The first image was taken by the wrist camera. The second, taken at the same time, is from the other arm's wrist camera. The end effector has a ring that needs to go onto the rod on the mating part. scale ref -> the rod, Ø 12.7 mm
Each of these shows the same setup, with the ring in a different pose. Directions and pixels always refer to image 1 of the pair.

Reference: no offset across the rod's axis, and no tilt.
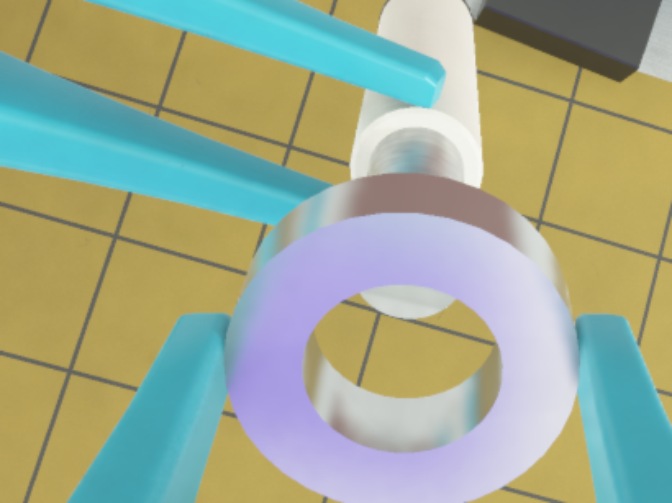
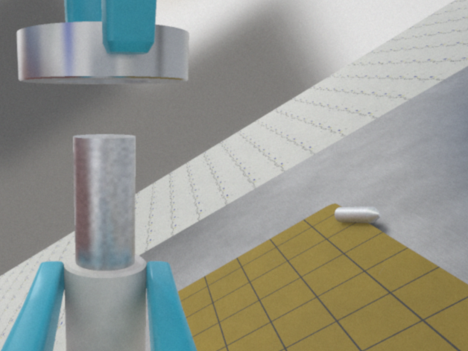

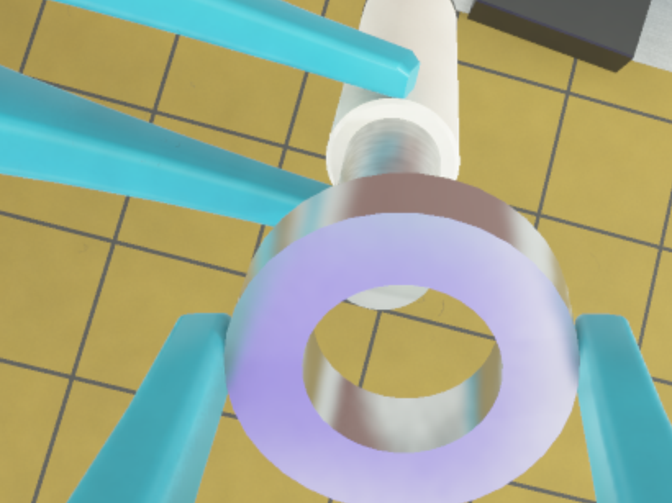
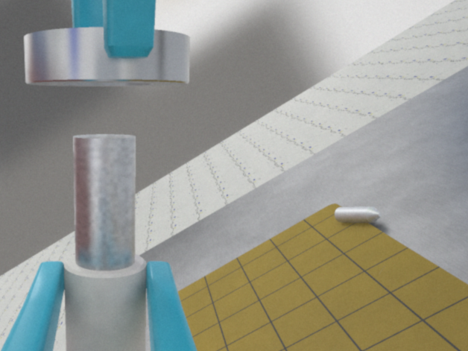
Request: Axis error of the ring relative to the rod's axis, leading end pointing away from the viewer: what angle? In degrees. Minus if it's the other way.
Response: 0
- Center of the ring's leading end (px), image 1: (406, 321)

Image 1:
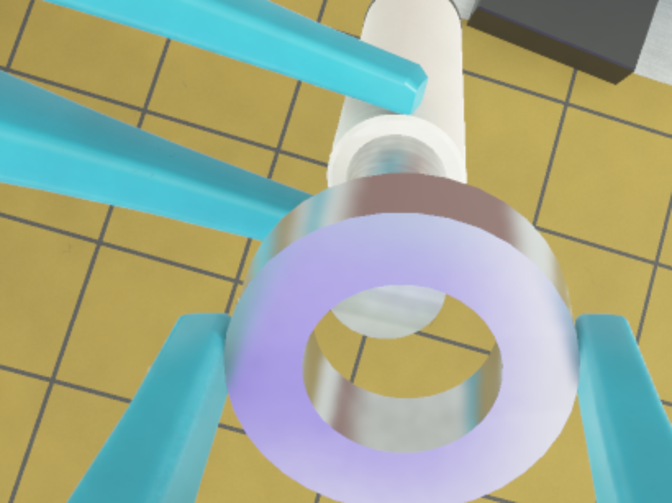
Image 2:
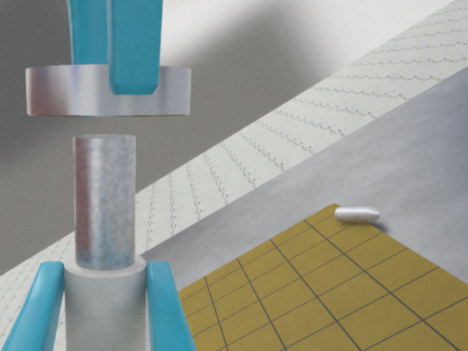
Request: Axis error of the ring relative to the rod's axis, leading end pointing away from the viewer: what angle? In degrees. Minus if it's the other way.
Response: 0
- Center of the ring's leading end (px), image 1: (406, 321)

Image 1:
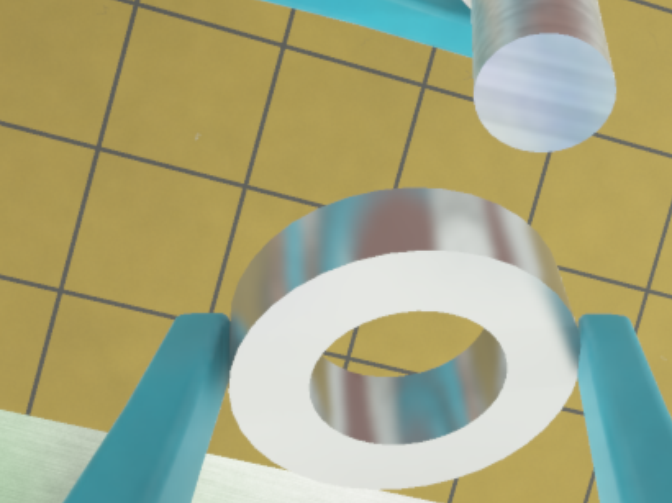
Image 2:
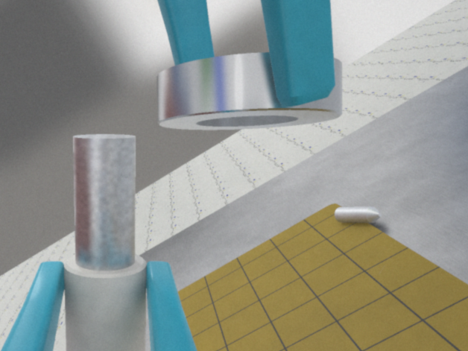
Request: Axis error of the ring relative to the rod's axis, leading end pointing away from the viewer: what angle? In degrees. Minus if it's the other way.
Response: -1
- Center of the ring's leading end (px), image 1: (399, 314)

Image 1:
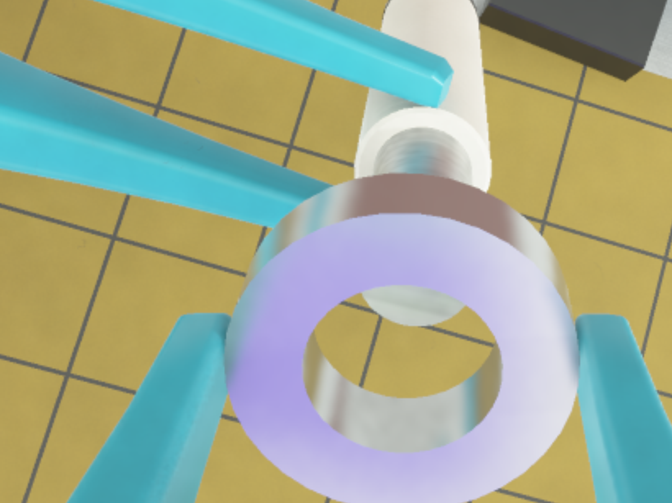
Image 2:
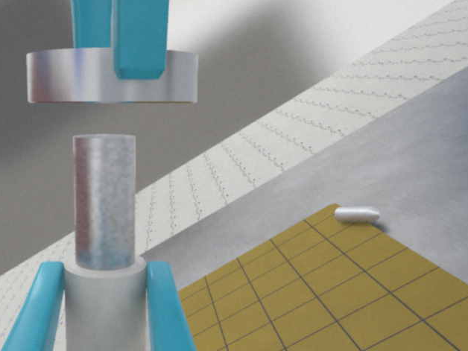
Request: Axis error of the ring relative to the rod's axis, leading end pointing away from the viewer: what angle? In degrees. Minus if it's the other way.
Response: 0
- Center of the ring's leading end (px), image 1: (406, 321)
